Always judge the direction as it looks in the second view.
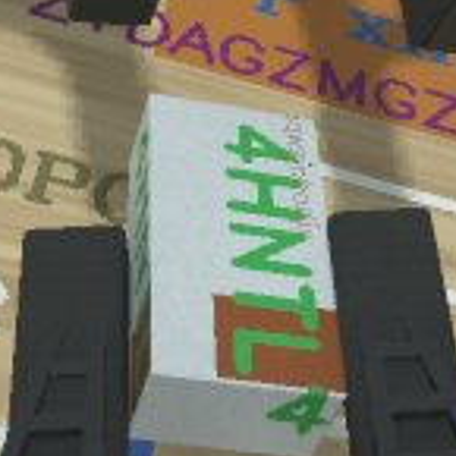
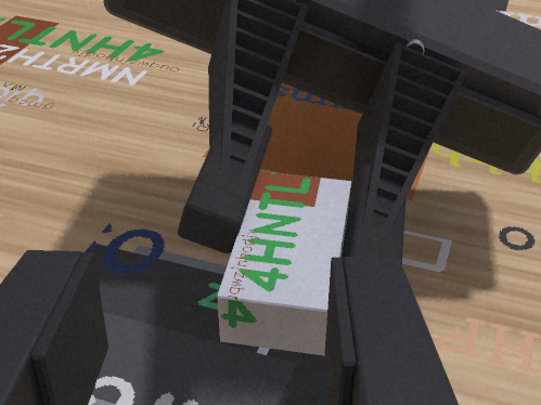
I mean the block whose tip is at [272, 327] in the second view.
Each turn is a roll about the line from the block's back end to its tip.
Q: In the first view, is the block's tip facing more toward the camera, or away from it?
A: away
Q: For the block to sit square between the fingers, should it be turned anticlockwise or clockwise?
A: clockwise
